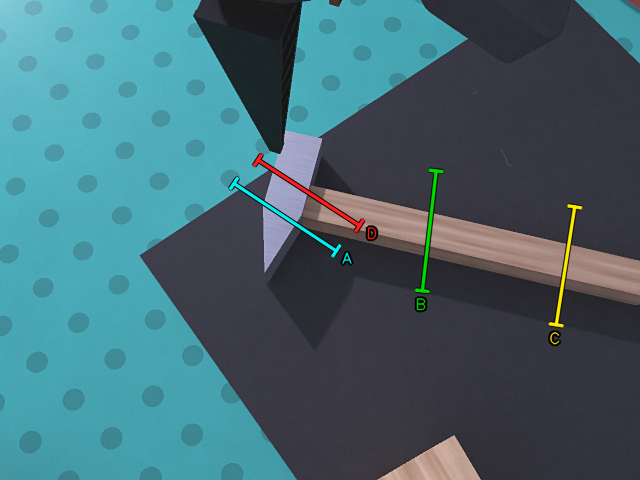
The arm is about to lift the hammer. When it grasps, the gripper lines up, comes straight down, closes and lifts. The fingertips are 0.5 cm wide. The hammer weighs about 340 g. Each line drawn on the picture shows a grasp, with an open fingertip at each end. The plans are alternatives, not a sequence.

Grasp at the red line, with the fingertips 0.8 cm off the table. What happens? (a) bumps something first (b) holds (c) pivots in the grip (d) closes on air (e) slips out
a

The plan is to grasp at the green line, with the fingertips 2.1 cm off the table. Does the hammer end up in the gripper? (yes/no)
no

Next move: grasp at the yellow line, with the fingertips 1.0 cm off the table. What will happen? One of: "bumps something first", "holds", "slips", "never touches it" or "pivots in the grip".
pivots in the grip
